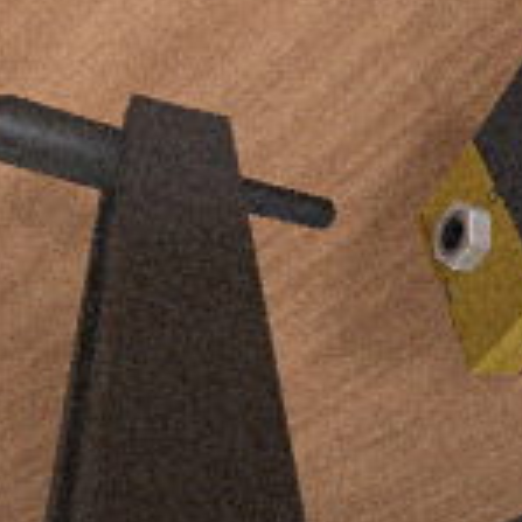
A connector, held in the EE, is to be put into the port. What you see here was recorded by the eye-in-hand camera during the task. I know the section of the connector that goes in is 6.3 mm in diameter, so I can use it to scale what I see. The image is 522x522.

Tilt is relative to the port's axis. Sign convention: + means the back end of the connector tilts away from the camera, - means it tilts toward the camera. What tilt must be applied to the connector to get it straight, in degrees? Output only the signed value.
+8
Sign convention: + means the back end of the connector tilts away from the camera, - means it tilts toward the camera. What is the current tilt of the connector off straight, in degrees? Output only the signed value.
-8
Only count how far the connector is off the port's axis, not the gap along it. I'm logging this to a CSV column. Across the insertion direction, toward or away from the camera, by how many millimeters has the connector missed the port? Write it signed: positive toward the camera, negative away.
-4.6
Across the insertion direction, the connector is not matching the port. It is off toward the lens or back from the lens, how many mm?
Back from the lens, 4.6 mm.
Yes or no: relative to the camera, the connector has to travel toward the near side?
Yes
